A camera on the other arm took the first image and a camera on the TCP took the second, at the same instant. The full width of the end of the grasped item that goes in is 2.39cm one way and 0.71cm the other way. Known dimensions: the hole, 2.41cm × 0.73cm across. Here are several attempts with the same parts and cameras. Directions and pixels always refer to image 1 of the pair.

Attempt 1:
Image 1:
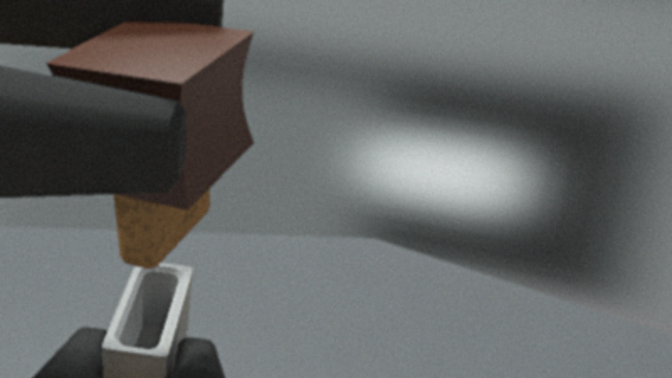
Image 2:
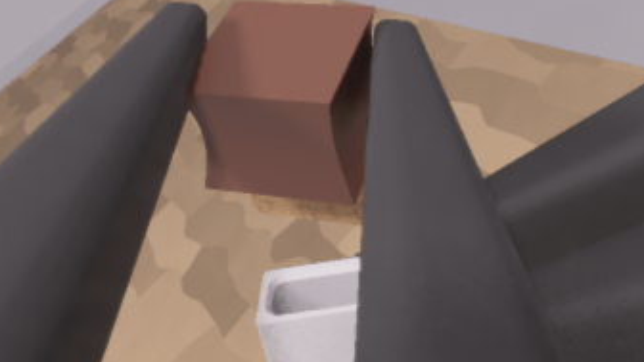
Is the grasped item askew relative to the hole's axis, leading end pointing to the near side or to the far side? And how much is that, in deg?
0°

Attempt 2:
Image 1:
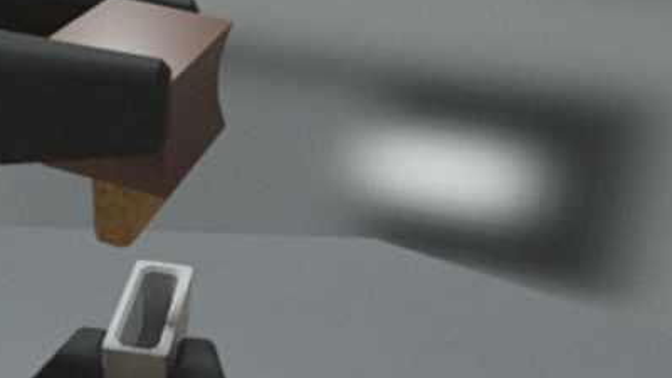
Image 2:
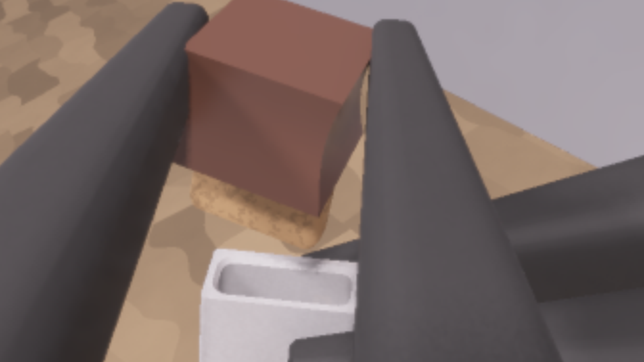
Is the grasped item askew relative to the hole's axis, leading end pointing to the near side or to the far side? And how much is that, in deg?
6° to the far side
